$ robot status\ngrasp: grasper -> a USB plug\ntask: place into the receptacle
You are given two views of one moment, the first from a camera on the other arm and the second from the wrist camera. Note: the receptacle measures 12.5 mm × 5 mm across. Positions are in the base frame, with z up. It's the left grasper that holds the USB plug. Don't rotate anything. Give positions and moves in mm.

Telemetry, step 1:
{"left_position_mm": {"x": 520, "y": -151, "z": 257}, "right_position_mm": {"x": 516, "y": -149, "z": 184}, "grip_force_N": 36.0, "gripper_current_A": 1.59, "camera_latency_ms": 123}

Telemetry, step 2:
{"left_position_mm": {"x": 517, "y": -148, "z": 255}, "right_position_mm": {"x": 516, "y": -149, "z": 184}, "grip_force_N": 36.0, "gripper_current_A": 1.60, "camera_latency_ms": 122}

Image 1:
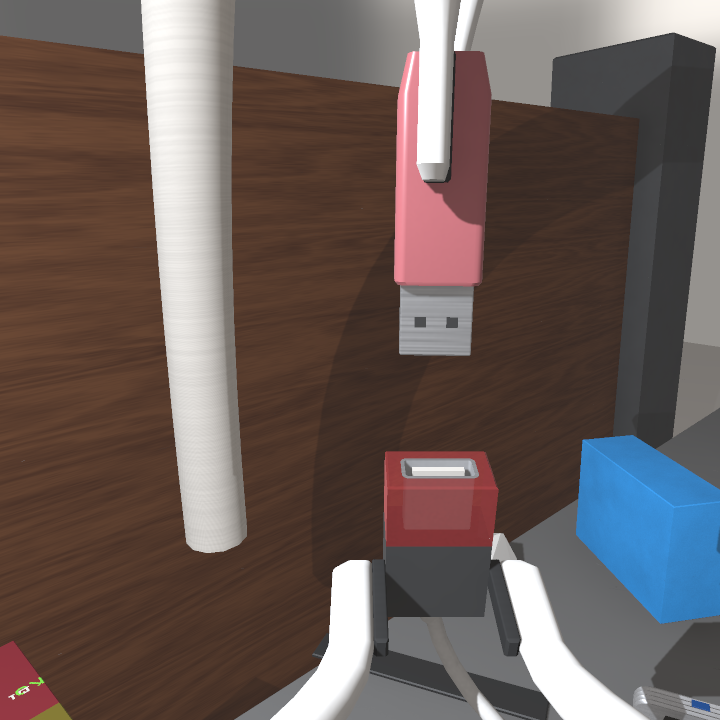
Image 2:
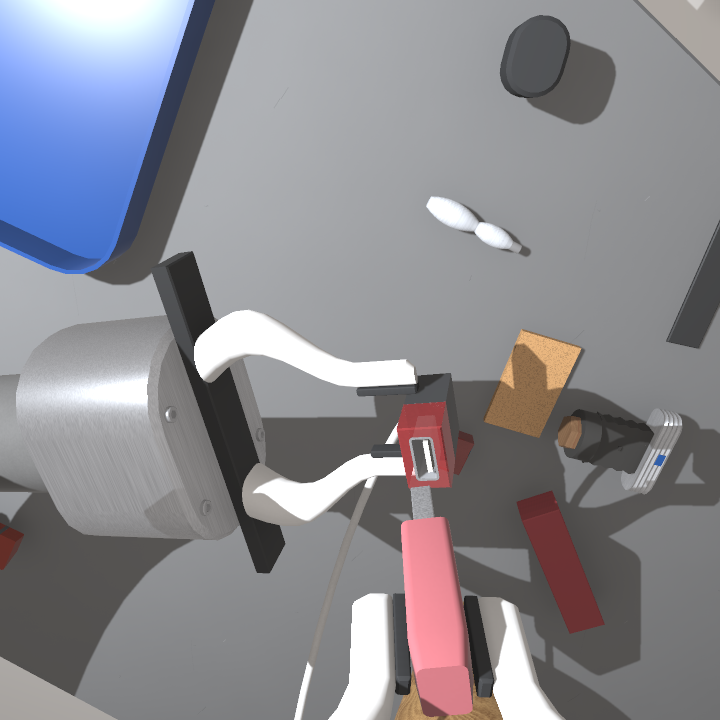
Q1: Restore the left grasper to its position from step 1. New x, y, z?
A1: {"x": 520, "y": -151, "z": 257}

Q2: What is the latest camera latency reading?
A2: 122 ms
